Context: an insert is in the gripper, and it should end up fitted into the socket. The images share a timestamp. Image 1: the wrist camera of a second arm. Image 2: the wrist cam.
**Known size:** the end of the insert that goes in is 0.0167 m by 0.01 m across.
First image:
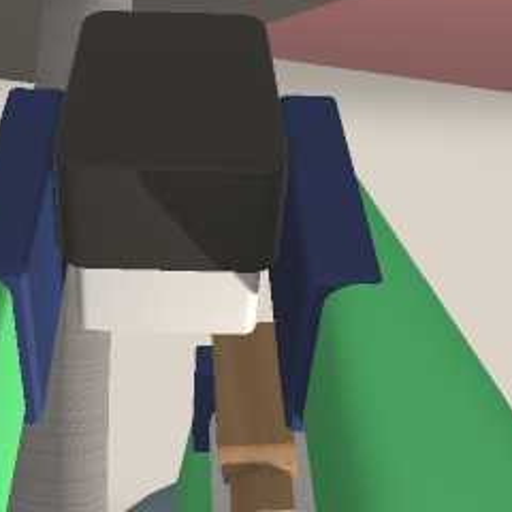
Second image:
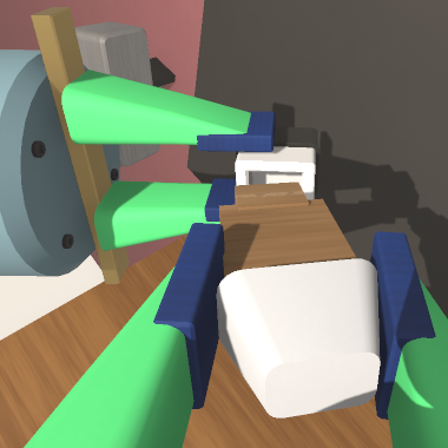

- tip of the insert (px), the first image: [250, 380]
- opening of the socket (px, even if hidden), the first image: [168, 243]
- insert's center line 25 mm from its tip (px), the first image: [259, 448]
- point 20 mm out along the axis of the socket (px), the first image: [165, 354]
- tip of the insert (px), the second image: [266, 200]
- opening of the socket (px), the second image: [275, 187]
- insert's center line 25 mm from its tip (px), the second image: [282, 251]
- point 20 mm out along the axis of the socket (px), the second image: [269, 224]
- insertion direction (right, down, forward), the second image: [0.03, -0.51, 0.86]
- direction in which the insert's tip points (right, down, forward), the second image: [-0.20, -0.38, 0.90]
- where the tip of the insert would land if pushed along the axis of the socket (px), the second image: [273, 156]
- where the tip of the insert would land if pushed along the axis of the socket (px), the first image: [265, 248]

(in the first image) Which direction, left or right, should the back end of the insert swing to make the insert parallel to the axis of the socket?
left

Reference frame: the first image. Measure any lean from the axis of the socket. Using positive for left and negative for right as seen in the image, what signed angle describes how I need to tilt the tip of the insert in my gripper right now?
-7°

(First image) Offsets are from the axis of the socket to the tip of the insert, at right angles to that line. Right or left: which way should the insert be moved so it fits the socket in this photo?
left

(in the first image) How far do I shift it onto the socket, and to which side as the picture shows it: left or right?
11.5 mm to the left

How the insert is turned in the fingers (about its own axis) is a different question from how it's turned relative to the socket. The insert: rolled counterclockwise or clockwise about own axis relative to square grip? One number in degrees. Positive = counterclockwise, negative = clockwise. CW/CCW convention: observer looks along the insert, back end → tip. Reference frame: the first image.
1

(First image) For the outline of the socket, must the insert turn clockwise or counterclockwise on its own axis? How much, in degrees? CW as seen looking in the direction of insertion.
1° counterclockwise

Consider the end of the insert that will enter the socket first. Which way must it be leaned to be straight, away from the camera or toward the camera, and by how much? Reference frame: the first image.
Away from the camera, 14°
